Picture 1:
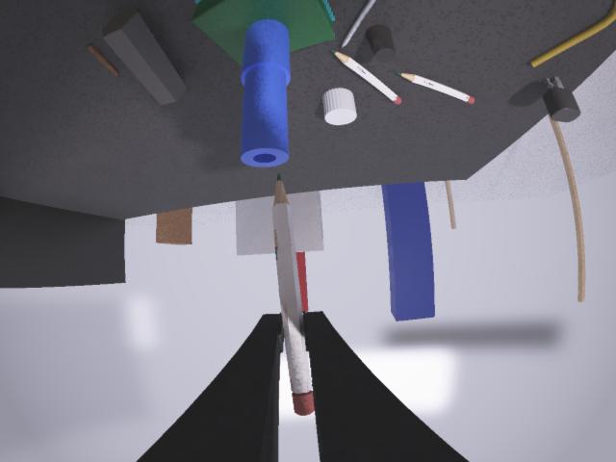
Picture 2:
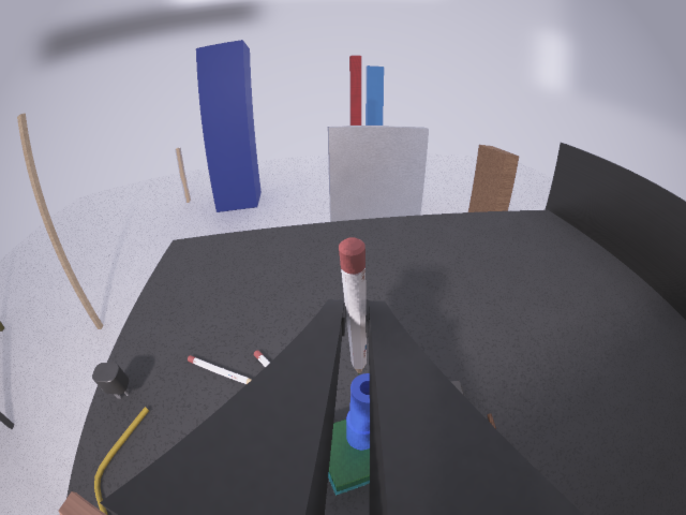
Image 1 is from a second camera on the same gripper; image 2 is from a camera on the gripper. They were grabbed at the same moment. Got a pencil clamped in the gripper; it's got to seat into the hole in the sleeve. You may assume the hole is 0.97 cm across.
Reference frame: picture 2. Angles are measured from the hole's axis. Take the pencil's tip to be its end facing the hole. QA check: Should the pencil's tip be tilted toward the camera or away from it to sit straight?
The tip should be tilted 12° toward the camera.
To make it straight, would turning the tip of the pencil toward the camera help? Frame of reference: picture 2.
Yes
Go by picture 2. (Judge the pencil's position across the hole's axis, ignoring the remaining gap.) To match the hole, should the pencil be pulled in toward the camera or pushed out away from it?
Pulled in
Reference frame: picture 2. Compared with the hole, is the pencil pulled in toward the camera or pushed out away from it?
Pushed out
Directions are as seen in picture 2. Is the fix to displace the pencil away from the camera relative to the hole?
No
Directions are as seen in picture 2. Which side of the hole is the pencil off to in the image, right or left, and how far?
Left, 5.7 mm
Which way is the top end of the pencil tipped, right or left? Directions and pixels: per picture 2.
It's tipped left.
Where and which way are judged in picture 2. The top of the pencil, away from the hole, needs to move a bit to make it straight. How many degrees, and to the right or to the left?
2° to the right
